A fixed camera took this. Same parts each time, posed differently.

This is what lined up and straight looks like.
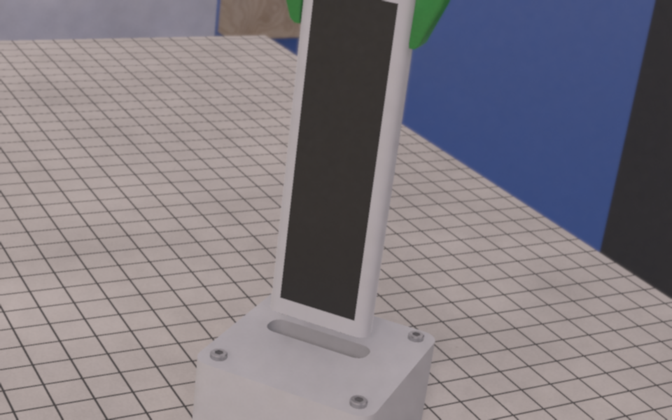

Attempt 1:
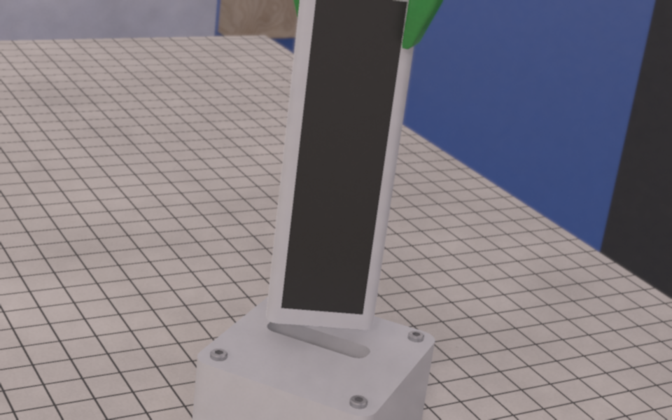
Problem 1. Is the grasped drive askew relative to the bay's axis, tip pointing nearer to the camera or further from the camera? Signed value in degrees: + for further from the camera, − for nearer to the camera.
0
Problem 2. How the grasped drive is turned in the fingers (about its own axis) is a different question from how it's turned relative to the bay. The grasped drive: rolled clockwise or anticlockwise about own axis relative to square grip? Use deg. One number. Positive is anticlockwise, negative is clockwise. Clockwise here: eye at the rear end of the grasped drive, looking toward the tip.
27
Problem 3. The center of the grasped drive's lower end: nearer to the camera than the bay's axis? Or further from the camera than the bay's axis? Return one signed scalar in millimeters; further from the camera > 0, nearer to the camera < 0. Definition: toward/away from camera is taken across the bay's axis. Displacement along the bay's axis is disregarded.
-0.4
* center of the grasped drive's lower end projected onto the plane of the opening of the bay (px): [317, 339]
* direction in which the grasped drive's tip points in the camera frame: [-0.12, 0.92, 0.38]

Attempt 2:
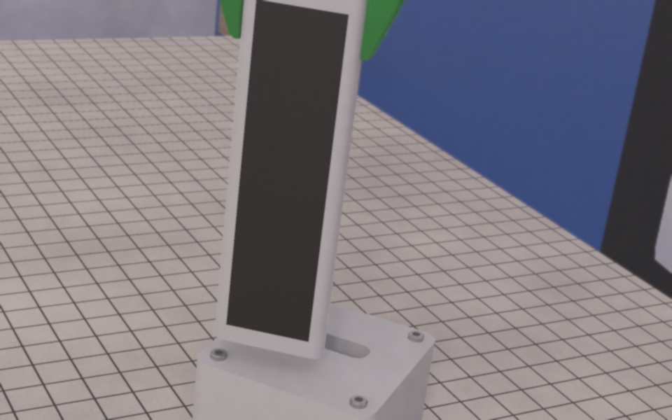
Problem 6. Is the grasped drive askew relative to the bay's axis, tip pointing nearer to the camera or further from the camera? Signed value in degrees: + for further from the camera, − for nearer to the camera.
0
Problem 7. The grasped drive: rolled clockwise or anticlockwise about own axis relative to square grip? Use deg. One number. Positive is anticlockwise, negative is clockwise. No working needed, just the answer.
0
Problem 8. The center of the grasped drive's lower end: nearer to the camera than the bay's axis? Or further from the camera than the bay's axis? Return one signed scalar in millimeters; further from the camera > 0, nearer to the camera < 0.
-14.8
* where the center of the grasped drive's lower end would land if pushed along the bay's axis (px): [267, 358]
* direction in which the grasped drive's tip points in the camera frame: [-0.12, 0.92, 0.38]

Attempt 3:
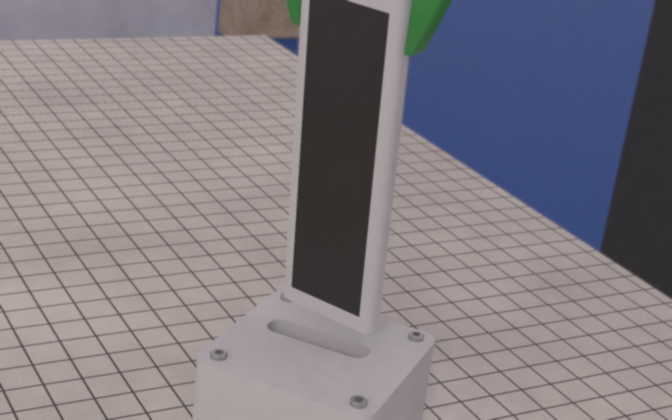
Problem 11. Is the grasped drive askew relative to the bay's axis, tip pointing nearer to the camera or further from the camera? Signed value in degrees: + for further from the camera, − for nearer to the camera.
8
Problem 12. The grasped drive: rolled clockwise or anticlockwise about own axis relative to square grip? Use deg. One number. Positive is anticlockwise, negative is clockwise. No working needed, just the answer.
0
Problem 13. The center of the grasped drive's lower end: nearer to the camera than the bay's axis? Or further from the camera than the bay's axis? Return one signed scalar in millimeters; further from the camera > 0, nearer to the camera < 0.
2.2
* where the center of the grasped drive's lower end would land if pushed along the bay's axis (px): [327, 336]
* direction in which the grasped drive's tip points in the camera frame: [-0.07, 0.86, 0.51]
